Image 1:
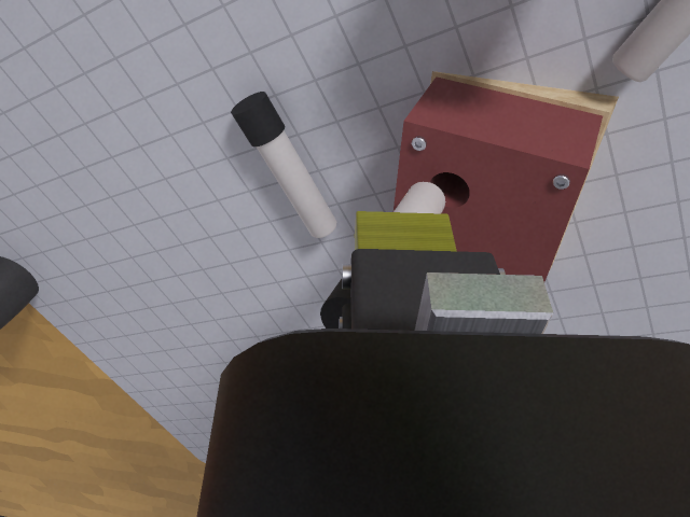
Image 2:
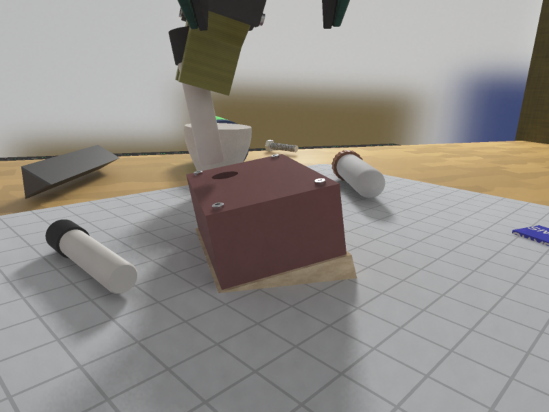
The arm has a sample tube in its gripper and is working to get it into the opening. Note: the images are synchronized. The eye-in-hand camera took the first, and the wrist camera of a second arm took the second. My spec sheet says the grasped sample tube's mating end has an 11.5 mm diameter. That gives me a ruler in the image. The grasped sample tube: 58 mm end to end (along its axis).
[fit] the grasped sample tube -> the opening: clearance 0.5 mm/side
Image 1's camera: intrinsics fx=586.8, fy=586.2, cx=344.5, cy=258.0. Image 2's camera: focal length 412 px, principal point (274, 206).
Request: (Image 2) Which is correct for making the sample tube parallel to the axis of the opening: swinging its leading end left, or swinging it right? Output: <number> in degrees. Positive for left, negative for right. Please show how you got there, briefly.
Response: Leading end at (212, 163)
50 mm back along its center line: (188, 49)
If it were straight, that would be at (188, 47)
The difference has a component of 0.8 px left
At about 2.37 px/mm, that's 0.8 / 2.37 = 0.3 mm
Its back end leans asin(0.3 / 50) = 0° that way
=> 0
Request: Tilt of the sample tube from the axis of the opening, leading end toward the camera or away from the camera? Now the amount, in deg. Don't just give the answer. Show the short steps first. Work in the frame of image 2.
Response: If it were straight, the sample tube would be seen about 78° from end-on
It's seen about 84° from end-on
Its back end leans 84 - 78 = 6° away from the camera, so its leading end points toward the camera
=> Toward, 6°
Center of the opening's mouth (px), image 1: (449, 190)
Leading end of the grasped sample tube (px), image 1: (427, 197)
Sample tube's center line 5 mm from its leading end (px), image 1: (422, 206)
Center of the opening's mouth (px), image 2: (224, 175)
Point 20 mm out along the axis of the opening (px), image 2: (216, 132)
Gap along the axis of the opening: 6.8 mm
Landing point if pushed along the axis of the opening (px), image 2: (215, 177)
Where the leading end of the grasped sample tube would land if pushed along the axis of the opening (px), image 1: (434, 185)
